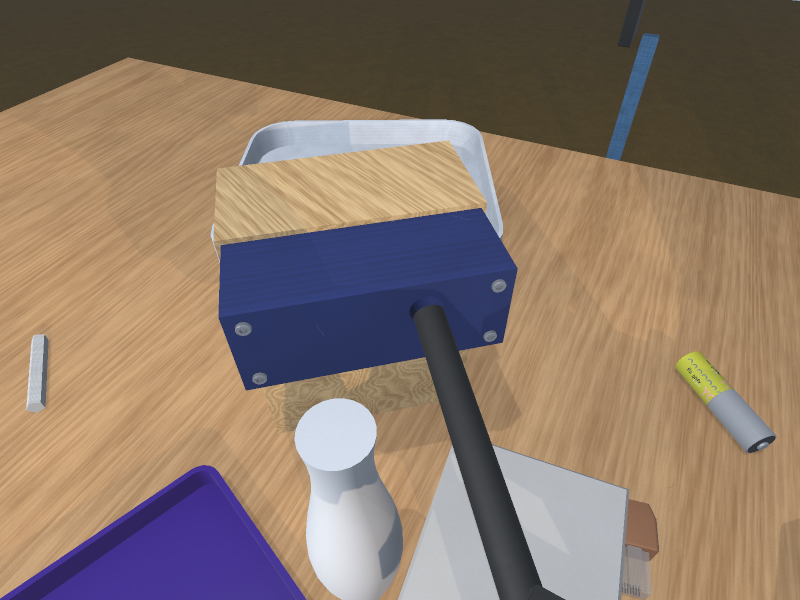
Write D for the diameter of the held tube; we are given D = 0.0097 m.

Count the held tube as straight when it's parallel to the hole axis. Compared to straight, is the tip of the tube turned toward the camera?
Yes
